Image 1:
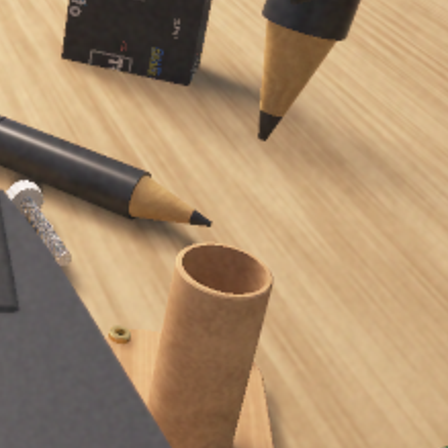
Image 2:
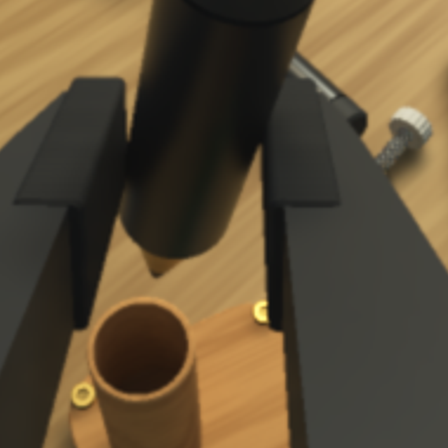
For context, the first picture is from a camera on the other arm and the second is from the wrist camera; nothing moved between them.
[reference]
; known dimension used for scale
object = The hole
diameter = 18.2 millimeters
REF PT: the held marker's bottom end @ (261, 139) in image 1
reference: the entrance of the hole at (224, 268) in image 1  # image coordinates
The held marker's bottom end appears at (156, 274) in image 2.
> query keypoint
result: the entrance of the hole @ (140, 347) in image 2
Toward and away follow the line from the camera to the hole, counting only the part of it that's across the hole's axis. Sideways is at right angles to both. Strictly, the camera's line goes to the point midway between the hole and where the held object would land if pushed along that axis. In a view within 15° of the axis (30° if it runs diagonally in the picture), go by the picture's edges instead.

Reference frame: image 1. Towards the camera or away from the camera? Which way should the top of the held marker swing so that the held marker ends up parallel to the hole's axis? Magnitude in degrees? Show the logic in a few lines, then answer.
Bottom at (261, 139)
20 mm back along its center line: (294, 49)
If it were straight, that would be at (282, 51)
The difference has a component of 5.4 px away from the camera
At about 1.8 px/mm, that's 5.4 / 1.8 = 3.0 mm
Its top leans asin(3.0 / 20) = 9° that way, so its bottom points towards the camera
So: towards, 9°
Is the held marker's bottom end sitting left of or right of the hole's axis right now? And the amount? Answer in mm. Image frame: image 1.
right, 1.6 mm
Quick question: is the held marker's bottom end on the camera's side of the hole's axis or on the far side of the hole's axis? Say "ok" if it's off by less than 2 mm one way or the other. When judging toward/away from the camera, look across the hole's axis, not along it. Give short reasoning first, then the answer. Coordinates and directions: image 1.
Image 1: bottom at (261, 139), hole at (224, 268)
Image 2: bottom at (156, 274), hole at (140, 347)
Let g be the gap along the axis, d the offset away from image 1's camera, and s the offset to the right in image 1
s ≈ 1.6 mm
In image 1 it looks 27.9 mm out along the axis: 0.84 g + 0.54 d = 27.9
In image 2 it looks 4.6 mm across the axis (right is positive): 1.0 d + 0.02 s = 4.6
Solving: g = 30.3 mm, d = 4.6 mm
So: far side
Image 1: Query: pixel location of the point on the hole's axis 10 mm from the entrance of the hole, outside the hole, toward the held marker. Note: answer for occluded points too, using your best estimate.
(233, 230)
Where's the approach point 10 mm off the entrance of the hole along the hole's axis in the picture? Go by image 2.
(136, 324)
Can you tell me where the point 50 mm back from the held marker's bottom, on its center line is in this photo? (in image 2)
(199, 117)
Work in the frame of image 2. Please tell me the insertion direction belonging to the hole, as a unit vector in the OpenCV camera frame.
[0.00, 0.68, 0.73]
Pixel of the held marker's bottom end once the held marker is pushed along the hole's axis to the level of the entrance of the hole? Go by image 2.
(165, 349)
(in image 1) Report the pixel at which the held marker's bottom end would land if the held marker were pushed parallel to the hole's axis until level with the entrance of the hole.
(234, 259)
